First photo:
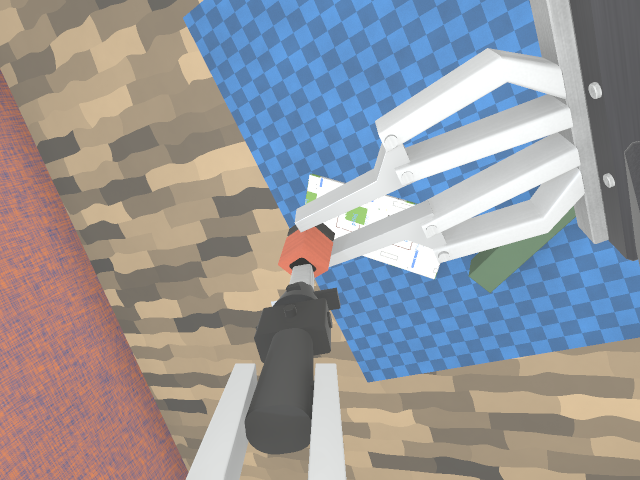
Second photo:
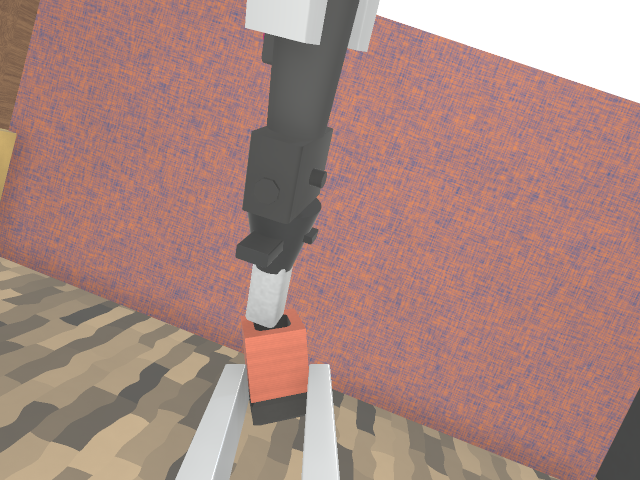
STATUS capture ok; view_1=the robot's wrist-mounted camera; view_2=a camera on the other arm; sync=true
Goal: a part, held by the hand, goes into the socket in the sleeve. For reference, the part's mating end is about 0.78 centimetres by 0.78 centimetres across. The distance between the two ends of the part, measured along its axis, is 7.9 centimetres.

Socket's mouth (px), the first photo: (302, 267)
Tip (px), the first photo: (303, 273)
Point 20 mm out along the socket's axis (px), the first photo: (292, 306)
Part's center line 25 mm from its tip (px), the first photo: (298, 305)
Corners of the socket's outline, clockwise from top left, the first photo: (287, 265), (302, 256), (318, 269), (303, 278)
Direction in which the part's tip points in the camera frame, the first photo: [0.01, -0.37, 0.93]
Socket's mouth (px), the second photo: (271, 322)
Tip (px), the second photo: (264, 315)
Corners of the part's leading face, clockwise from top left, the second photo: (257, 302), (285, 312), (272, 330), (243, 319)
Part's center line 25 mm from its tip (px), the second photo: (279, 227)
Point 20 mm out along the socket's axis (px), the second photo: (265, 244)
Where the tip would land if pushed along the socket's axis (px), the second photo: (265, 322)
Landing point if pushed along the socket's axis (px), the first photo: (304, 270)
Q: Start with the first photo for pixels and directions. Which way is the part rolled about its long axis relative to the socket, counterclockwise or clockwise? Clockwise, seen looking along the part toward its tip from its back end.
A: Clockwise
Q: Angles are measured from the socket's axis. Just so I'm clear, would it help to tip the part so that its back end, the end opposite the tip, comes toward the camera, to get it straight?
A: No
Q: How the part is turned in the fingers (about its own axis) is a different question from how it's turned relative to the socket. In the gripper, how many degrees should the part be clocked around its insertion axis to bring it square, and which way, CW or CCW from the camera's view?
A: 11° CW
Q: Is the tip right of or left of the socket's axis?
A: Right
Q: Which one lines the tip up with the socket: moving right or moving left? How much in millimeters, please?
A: 1.0 mm left
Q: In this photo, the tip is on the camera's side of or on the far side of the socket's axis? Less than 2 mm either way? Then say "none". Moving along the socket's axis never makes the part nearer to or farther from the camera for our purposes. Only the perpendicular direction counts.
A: none
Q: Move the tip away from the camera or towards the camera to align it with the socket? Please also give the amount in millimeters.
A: 1.2 mm towards
